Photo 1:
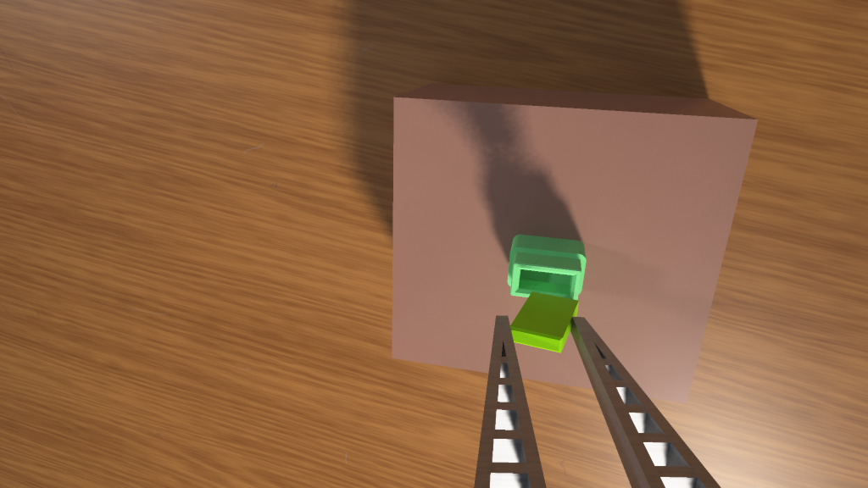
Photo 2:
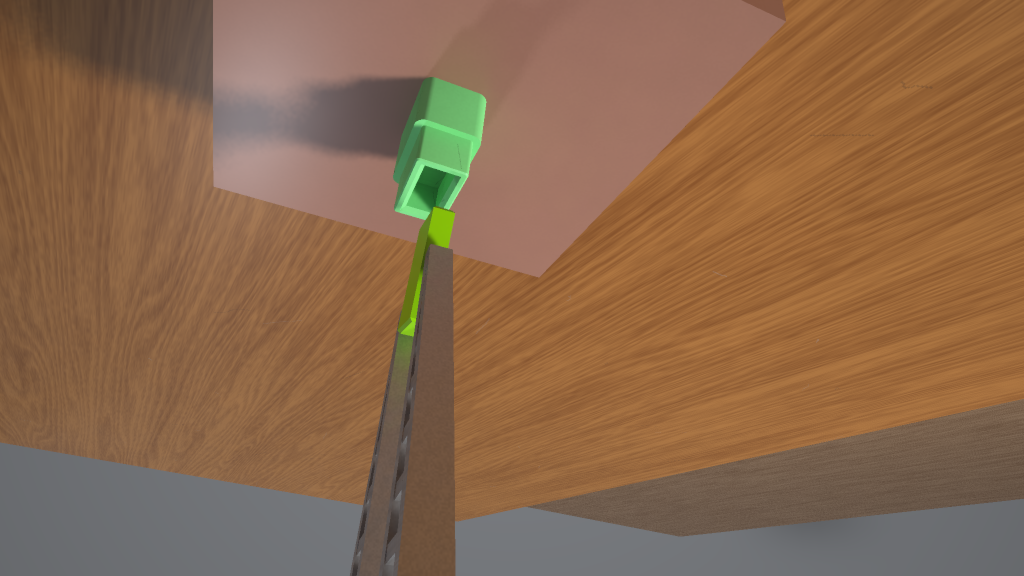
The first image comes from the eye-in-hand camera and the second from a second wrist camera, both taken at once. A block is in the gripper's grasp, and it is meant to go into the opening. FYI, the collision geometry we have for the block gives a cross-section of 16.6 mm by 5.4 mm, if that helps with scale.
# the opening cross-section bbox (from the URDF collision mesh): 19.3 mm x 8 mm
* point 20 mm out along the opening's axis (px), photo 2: [417, 259]
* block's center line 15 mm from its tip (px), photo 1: [545, 320]
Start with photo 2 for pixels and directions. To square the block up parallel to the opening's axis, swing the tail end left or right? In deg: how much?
2° right
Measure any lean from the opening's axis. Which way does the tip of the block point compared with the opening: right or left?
Right
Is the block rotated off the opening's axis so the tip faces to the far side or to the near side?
near side
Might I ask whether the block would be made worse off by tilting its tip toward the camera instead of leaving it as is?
Yes
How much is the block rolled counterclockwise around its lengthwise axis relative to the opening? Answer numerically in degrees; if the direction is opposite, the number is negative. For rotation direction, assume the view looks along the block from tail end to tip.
1
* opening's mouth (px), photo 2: [429, 194]
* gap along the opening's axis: 9.5 mm
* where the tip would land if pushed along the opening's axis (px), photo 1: [555, 290]
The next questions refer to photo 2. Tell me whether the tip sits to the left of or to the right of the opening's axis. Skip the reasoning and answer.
right
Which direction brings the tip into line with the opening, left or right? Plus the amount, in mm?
3.0 mm left
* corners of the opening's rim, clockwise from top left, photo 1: [520, 270], [573, 276], [570, 296], [518, 289]
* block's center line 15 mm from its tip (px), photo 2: [425, 274]
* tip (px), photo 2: [437, 219]
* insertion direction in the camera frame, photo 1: [0.21, -0.35, 0.91]
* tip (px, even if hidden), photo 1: [554, 301]
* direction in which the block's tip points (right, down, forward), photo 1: [0.41, -0.32, 0.86]
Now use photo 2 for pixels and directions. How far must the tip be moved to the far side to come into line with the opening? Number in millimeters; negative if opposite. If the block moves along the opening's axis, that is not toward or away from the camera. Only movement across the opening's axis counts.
3.4
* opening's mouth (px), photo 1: [545, 283]
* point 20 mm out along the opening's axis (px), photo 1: [543, 308]
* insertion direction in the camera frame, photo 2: [0.08, -0.87, 0.48]
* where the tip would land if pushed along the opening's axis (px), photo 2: [442, 188]
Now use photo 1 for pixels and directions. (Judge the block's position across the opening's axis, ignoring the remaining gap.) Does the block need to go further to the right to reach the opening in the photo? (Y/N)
N
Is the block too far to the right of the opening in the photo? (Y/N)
Y
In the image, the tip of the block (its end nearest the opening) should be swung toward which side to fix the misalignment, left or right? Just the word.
left
